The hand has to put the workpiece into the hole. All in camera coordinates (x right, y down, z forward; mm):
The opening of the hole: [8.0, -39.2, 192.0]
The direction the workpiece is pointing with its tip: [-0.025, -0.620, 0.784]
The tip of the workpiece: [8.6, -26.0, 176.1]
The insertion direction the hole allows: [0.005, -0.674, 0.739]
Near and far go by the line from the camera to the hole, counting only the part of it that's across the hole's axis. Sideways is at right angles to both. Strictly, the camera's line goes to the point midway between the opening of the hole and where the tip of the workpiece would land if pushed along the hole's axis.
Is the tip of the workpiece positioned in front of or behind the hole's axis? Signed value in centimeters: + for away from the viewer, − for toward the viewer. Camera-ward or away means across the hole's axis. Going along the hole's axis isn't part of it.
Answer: -0.09
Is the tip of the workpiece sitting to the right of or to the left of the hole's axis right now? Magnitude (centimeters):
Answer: 0.07 cm right
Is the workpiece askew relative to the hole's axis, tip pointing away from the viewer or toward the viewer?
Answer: Away
